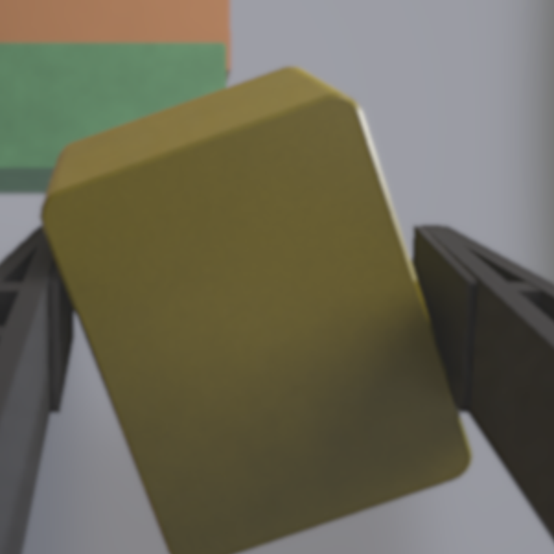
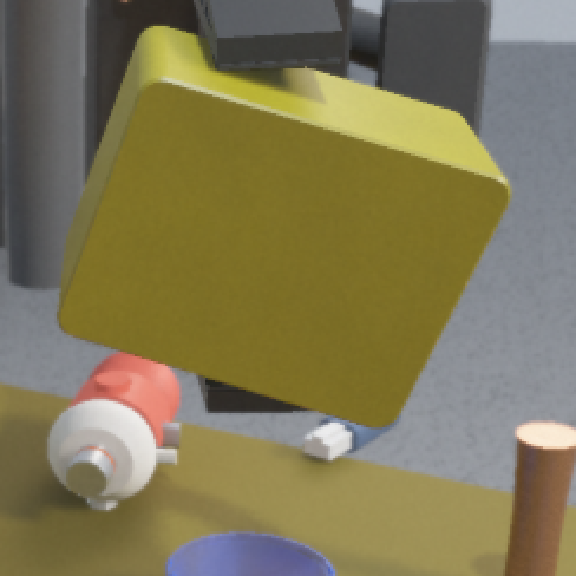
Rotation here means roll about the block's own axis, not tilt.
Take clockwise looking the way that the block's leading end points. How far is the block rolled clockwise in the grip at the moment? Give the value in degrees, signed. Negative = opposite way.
-20

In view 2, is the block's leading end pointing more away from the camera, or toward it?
toward

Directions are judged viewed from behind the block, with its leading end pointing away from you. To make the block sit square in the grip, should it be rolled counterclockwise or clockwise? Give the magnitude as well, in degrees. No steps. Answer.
clockwise, 20°

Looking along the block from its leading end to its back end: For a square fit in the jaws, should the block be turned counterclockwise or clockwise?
counterclockwise
